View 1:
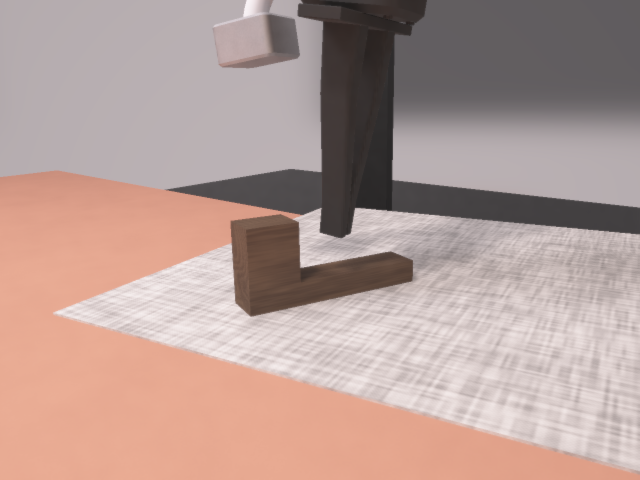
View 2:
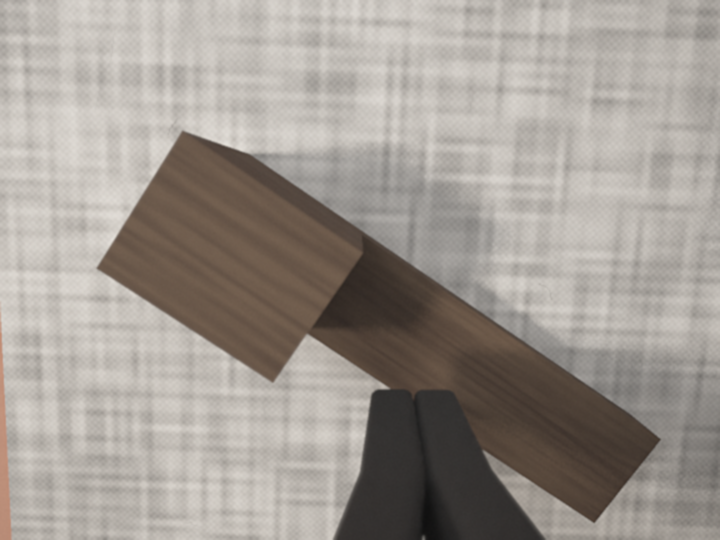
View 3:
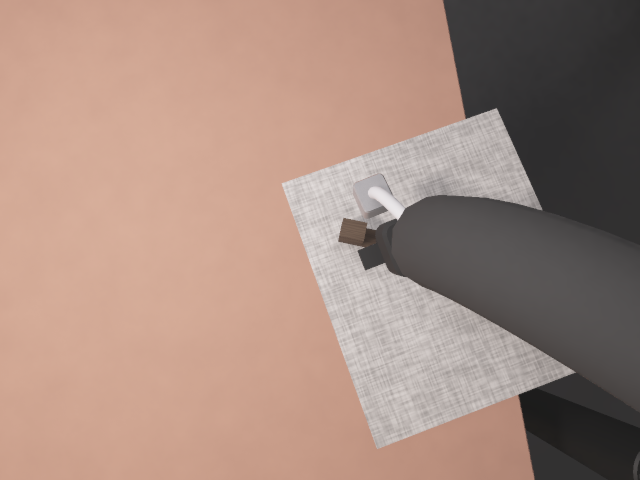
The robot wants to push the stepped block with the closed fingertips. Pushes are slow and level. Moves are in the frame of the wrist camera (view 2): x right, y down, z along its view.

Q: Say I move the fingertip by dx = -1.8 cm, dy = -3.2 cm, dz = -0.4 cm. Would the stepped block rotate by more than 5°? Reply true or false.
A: false

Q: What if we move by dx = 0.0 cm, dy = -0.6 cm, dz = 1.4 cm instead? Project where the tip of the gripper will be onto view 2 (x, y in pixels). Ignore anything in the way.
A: (403, 377)

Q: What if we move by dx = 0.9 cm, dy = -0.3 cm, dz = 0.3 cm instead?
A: (455, 405)
